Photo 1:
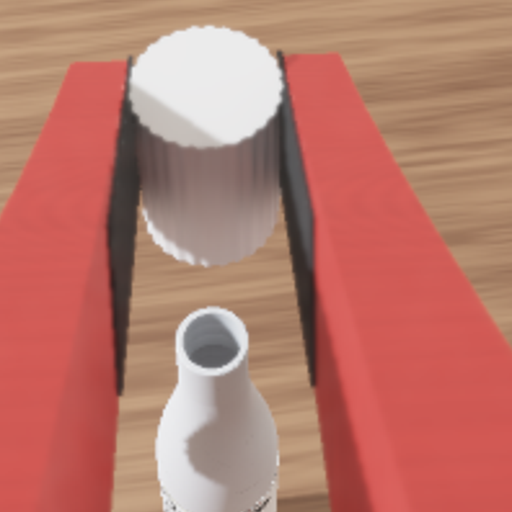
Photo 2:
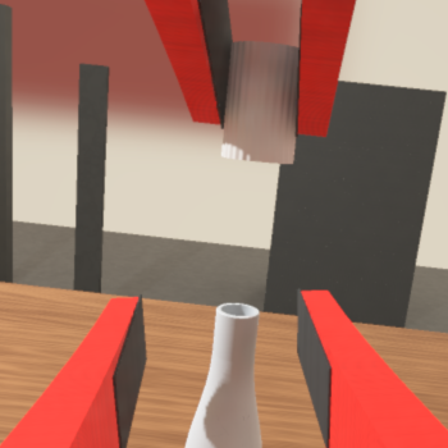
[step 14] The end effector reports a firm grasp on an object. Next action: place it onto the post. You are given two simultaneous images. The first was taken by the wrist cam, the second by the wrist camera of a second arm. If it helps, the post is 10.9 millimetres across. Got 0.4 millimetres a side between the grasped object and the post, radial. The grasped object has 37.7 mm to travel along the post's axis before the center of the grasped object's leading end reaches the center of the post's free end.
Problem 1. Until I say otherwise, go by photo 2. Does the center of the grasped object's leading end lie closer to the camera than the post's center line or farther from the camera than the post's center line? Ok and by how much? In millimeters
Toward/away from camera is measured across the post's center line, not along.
0.7 mm farther

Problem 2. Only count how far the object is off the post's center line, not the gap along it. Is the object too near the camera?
No

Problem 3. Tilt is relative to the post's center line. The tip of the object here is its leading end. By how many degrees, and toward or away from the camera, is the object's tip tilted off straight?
2 degrees, toward the camera.

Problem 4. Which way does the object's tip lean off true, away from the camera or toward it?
Toward
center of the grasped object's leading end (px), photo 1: (211, 206)
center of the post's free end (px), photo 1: (212, 340)
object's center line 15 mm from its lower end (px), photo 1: (208, 138)
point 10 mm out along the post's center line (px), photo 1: (210, 310)
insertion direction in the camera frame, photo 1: [-0.01, 0.64, 0.77]
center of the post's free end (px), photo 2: (238, 310)
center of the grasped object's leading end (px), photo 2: (257, 159)
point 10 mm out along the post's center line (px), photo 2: (242, 272)
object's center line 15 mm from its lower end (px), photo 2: (263, 94)
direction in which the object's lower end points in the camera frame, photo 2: [-0.10, 0.97, 0.23]
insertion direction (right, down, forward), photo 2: [-0.10, 0.96, 0.26]
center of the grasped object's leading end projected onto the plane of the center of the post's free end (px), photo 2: (241, 309)
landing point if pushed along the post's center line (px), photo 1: (217, 335)
